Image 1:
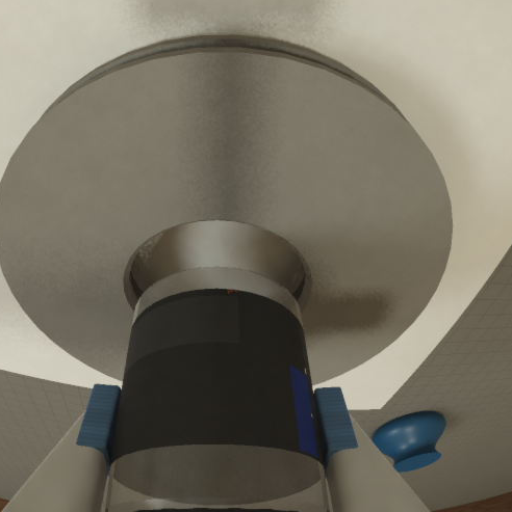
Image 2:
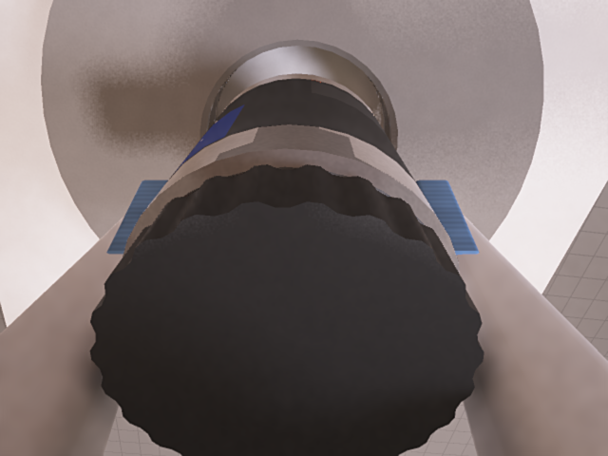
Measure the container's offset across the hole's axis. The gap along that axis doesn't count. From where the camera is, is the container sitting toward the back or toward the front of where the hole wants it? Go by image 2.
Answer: back
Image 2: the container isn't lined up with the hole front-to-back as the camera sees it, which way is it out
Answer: back, away from the camera
